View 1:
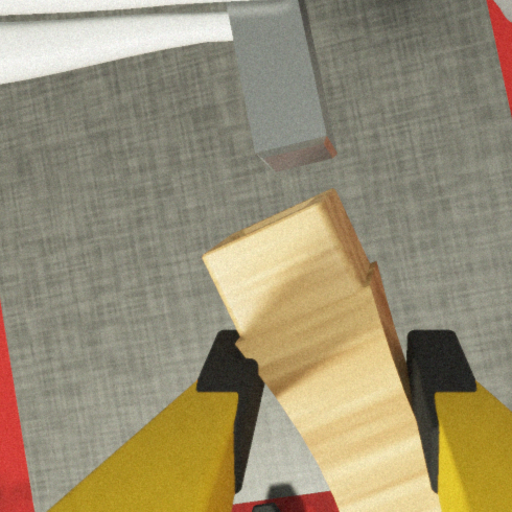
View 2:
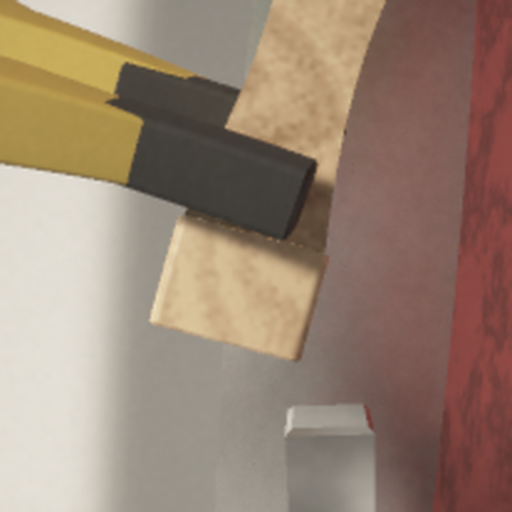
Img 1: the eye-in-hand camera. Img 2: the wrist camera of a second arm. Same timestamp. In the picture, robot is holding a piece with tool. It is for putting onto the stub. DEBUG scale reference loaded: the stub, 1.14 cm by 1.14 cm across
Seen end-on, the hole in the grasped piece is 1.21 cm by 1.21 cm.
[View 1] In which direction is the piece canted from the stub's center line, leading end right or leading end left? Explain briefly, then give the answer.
Leading end at x=271, y=219
30 mm back along its center line: x=360, y=406
If it were straight, that would be at x=313, y=433
The difference has a component of 51.9 px right
At about 7.17 px/mm, that's 51.9 / 7.17 = 7.2 mm
Its back end leans asin(7.2 / 30) = 14° that way, so its leading end points left
Answer: left
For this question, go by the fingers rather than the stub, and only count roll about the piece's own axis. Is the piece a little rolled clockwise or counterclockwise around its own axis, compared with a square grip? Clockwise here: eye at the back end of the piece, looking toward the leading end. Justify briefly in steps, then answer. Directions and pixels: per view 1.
Across its leading end, its midline runs from x=215, y=244 to x=328, y=193
Square in the fingers, that would run from x=214, y=246 to x=329, y=192
So it's rolled about 7° counterclockwise
Answer: counterclockwise
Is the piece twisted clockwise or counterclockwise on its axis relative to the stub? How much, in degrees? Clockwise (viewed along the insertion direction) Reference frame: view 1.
counterclockwise, 3°
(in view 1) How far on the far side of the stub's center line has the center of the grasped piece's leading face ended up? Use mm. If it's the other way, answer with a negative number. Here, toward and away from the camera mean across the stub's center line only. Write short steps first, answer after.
View 1: leading end at x=271, y=219, stub at x=298, y=158
View 2: leading end at x=226, y=341, stub at x=329, y=415
Let g be the gap along the axis, d the offset away from view 1's camera, and s the offset to the right in view 1
s ≈ -5.8 mm
In view 1 it looks 7.7 mm out along the axis: 0.96 g + 0.27 d + 0.01 s = 7.7
In view 2 it looks -12.5 mm across the axis (right is positive): 0.99 d + 0.16 s = -12.5
Solving: g = 11.4 mm, d = -11.7 mm
Answer: -11.7
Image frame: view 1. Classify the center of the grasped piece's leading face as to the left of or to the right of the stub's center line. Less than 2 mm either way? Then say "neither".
left
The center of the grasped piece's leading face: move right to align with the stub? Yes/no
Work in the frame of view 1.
yes
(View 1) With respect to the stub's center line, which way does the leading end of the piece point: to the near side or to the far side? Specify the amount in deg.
near side, 15°
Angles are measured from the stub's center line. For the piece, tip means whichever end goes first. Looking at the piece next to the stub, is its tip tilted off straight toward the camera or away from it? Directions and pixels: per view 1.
Its tip is tilted off toward the camera.
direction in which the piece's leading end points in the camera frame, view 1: [-0.42, -0.90, -0.08]
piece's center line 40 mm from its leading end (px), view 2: x=315, y=46
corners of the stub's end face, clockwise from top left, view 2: x=293, y=406, x=363, y=404, x=367, y=426, x=291, y=428
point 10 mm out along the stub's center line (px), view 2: x=327, y=341
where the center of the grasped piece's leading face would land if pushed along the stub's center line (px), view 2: x=232, y=427
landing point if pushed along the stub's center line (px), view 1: x=256, y=144
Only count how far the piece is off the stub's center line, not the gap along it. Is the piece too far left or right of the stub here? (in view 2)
left
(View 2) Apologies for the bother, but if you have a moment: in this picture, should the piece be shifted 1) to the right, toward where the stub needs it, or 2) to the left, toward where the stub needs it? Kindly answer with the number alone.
1
